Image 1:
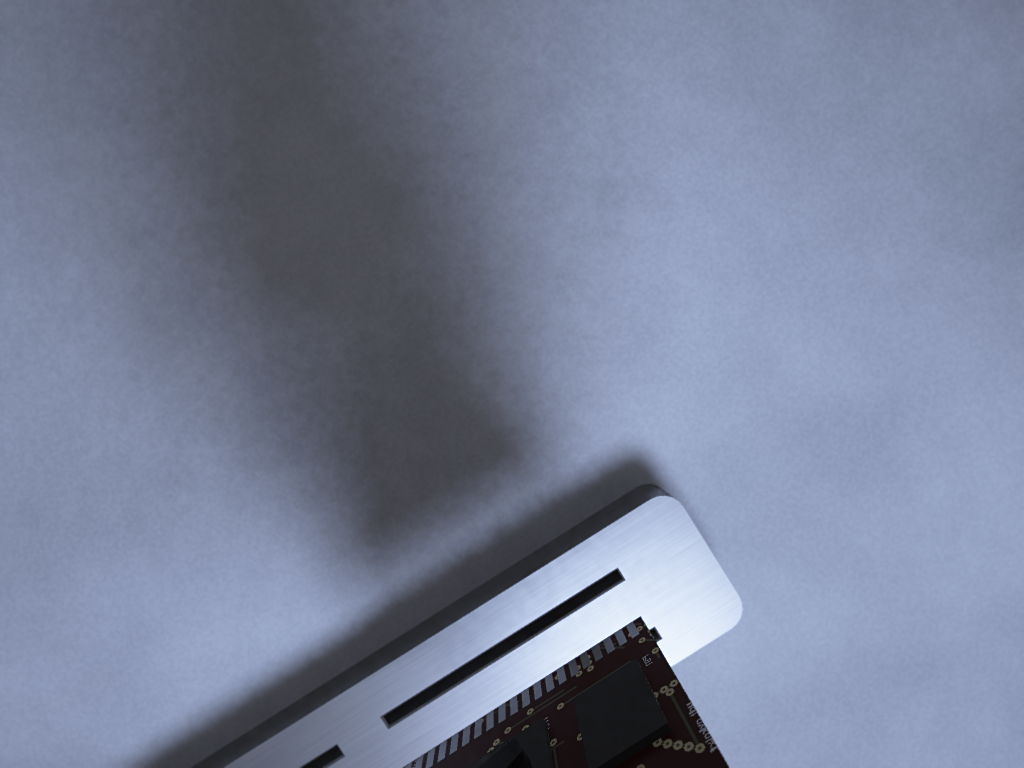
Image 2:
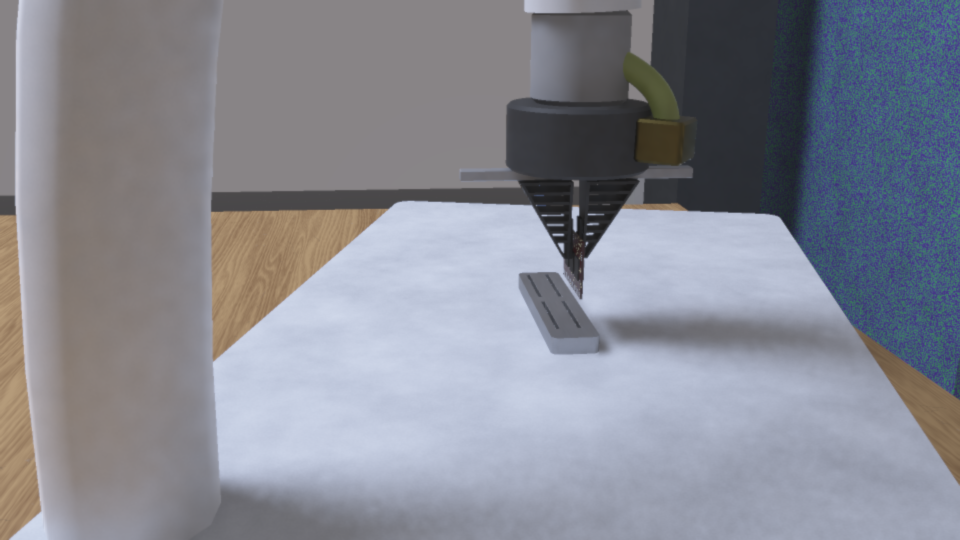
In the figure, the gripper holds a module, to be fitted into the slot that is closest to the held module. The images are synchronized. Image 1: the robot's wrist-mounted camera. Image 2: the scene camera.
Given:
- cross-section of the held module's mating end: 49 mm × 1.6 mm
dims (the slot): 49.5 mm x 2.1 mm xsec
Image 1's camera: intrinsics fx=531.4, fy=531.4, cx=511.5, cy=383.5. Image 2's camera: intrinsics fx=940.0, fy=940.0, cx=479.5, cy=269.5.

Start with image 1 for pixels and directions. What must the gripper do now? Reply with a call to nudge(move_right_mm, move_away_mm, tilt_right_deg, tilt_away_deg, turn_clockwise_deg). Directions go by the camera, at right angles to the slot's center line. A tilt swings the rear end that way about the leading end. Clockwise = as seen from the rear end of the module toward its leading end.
nudge(0.2, 0.1, -1, 0, 0)
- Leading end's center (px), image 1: (501, 709)
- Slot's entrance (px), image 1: (502, 648)
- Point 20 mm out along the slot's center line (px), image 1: (503, 723)
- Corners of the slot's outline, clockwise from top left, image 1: (382, 717), (616, 570), (623, 579), (389, 726)
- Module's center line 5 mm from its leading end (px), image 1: (502, 733)
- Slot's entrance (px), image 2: (571, 313)
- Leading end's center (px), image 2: (572, 286)
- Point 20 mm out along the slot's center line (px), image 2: (572, 281)
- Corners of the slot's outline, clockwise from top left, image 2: (561, 301), (565, 301), (581, 327), (578, 327)
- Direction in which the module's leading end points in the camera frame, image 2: [-0.01, 0.96, 0.29]
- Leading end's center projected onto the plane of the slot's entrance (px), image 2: (571, 313)
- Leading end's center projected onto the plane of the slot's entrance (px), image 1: (501, 647)
